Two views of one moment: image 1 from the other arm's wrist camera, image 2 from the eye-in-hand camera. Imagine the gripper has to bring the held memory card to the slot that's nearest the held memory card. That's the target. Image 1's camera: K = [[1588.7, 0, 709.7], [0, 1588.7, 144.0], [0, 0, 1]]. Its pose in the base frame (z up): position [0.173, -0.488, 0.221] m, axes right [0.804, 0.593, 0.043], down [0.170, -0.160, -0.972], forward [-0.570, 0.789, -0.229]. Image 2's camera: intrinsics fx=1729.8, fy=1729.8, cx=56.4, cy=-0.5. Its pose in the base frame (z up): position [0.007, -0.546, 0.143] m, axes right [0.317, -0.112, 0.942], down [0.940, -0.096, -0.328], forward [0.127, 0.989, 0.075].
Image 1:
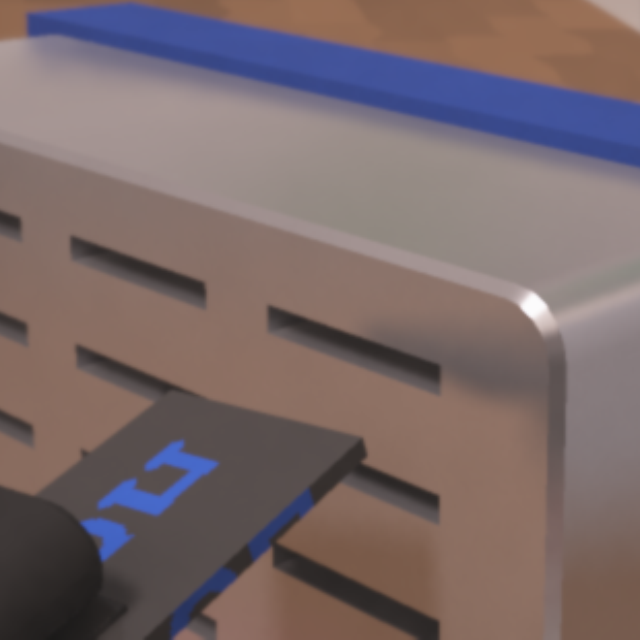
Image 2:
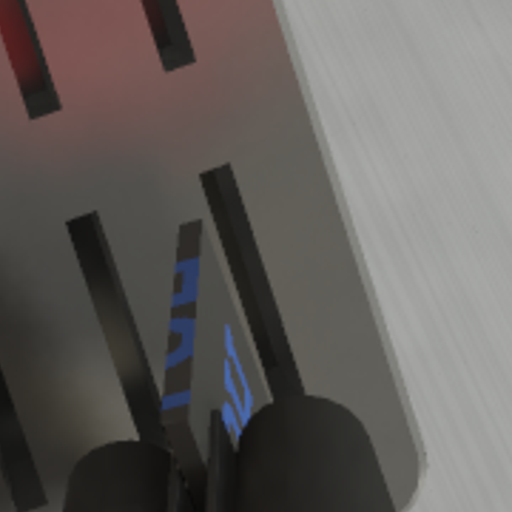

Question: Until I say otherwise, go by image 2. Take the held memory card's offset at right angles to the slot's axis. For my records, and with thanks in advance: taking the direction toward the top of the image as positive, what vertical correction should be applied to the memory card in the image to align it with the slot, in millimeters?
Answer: +1 mm
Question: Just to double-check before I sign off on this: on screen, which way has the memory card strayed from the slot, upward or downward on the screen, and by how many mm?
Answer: Downward, 1 mm
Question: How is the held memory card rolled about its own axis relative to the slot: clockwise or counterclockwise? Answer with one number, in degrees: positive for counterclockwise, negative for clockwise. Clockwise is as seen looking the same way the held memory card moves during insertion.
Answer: 1.5
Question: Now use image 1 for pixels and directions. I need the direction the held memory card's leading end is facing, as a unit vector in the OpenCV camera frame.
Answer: [0.47, -0.44, 0.77]
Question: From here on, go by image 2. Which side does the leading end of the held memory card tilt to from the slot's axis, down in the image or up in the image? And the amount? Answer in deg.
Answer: up, 12.5°
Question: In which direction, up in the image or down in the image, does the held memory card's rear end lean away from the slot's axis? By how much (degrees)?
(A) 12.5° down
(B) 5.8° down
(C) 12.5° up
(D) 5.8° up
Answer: A
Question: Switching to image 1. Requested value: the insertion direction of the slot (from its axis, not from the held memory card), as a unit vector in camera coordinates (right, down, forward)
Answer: [0.59, -0.16, 0.79]
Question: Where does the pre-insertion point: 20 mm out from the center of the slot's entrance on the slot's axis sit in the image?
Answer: (174, 407)
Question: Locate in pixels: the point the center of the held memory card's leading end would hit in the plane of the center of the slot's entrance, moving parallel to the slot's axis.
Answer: (350, 390)
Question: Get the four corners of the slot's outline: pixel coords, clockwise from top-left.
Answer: (267, 304), (440, 364), (440, 396), (267, 333)
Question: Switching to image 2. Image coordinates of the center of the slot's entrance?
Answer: (254, 291)
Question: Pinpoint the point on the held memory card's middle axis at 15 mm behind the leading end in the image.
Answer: (232, 431)
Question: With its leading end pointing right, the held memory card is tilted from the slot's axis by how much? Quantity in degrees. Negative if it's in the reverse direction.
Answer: 12.5
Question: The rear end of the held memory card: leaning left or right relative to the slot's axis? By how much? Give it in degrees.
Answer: left, 12.5°
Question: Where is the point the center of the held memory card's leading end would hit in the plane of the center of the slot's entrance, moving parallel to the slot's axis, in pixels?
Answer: (211, 308)
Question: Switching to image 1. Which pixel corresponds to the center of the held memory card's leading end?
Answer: (267, 420)
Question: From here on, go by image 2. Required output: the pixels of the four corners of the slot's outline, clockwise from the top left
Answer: (198, 173), (229, 162), (310, 407), (279, 418)
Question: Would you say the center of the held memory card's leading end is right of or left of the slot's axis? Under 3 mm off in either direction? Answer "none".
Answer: left
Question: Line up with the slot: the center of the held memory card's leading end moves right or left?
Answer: right
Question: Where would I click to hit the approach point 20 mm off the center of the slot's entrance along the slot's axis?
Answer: (309, 355)
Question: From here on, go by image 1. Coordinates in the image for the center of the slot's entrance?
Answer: (349, 348)
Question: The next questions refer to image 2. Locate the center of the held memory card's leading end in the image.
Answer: (234, 339)
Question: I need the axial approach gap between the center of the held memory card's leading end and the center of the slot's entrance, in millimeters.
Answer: 10 mm
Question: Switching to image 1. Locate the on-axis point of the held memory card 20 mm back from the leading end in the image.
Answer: (105, 557)
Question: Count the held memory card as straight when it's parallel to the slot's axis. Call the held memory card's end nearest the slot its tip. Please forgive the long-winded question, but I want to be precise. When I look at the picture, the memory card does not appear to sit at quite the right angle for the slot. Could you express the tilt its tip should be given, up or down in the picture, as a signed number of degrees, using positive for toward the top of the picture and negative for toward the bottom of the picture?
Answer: -17.8°
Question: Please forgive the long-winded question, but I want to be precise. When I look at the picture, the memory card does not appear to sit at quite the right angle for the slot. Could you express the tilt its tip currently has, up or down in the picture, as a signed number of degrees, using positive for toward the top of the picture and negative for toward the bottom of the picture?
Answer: +17.8°
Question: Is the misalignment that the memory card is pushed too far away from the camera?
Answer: Yes
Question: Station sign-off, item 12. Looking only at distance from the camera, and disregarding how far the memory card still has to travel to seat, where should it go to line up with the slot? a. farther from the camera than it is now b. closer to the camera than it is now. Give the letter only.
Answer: b
